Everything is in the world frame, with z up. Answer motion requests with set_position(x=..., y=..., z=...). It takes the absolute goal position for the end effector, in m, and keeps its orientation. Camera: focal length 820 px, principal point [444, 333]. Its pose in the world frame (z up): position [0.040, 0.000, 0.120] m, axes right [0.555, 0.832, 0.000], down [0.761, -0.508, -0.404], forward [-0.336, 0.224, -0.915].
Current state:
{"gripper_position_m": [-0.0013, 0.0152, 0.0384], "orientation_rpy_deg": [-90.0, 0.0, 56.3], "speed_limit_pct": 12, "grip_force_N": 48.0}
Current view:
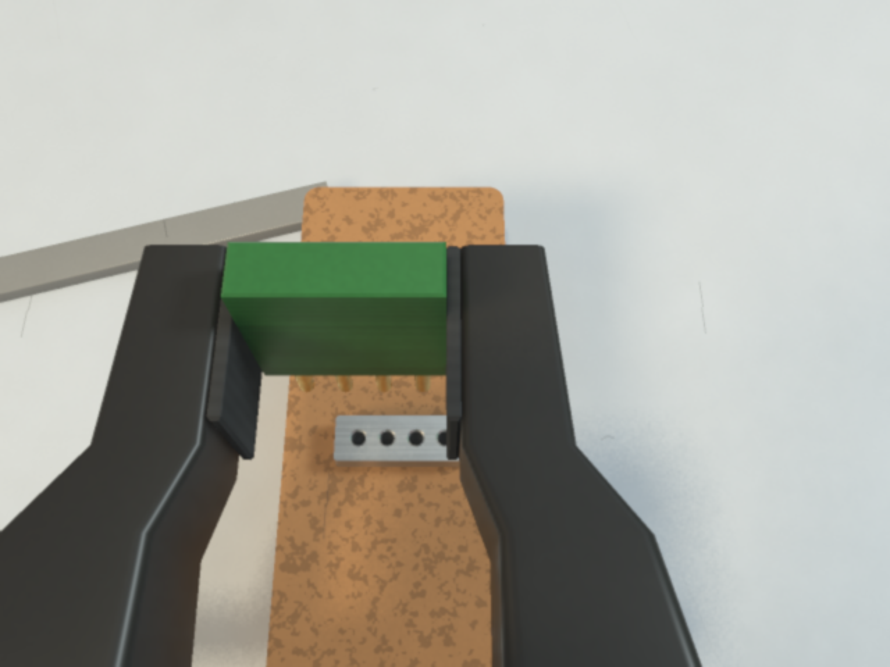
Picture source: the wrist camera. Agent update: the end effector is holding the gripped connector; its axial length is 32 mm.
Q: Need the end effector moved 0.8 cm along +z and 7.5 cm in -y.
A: set_position(x=-0.0013, y=-0.0598, z=0.0464)
